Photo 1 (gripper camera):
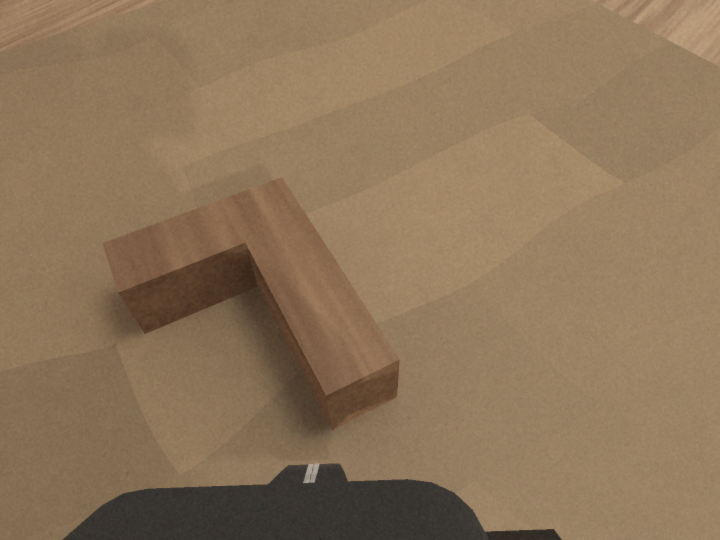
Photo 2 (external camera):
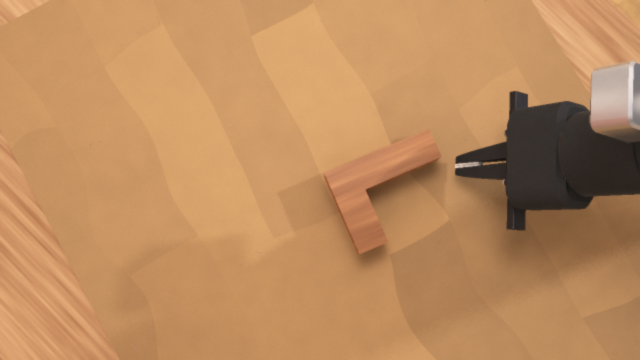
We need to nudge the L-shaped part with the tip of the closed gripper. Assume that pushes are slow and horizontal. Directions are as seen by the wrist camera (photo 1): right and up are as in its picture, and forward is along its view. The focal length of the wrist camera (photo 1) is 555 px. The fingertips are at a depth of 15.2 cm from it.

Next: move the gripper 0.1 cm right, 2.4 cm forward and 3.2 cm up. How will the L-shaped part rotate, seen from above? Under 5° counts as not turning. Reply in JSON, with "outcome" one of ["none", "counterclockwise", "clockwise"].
{"outcome": "counterclockwise"}
